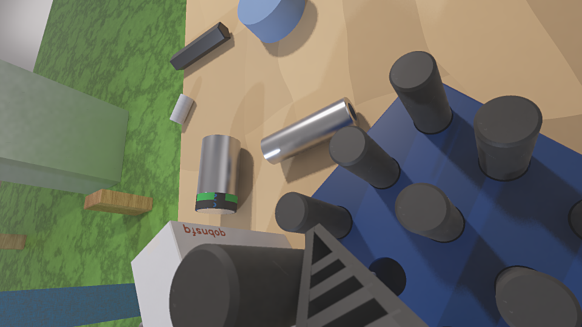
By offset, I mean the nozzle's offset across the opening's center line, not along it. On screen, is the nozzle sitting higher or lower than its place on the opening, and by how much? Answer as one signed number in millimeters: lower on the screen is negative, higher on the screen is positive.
+1.5 mm

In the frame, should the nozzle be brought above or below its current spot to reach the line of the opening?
Below

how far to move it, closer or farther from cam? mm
farther, 2.4 mm
